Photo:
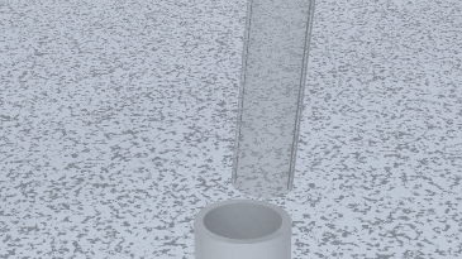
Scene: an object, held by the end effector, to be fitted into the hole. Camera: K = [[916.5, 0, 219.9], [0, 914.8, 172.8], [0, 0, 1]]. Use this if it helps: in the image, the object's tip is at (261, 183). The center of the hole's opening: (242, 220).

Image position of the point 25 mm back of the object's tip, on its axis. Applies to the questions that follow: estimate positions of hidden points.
(278, 25)

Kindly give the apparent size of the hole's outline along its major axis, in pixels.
79 px

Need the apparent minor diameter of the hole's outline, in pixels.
36 px

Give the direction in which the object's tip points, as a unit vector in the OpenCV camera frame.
[-0.07, 0.89, 0.44]

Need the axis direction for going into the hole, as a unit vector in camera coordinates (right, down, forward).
[0.01, 0.91, 0.41]

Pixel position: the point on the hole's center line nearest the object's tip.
(242, 186)

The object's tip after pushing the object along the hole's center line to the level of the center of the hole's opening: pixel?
(261, 217)

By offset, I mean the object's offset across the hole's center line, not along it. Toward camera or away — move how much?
1.0 mm toward the camera.

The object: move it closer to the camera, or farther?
Closer

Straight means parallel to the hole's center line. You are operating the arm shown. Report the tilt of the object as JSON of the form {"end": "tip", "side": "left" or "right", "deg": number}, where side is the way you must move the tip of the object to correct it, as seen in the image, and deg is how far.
{"end": "tip", "side": "right", "deg": 5}

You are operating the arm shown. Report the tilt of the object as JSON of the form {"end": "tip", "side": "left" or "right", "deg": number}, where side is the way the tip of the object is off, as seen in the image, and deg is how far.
{"end": "tip", "side": "left", "deg": 5}
